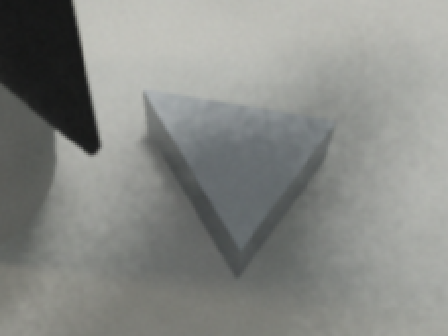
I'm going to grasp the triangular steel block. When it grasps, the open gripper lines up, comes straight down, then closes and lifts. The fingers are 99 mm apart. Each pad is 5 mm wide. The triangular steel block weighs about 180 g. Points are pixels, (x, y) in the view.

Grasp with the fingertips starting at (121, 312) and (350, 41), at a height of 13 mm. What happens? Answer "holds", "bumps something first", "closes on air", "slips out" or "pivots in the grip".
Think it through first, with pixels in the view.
Way in: clear.
The fingers overlap it by 11 mm from their tips.
Width at the pads: 31 mm
Once gripped, the pads press on it about 25° from head-on.
Weight: about 180 g
Center of mass: (237, 171), 1 mm horizontally from the middle of where it's gripped
The pads can hold that.
Answer: holds
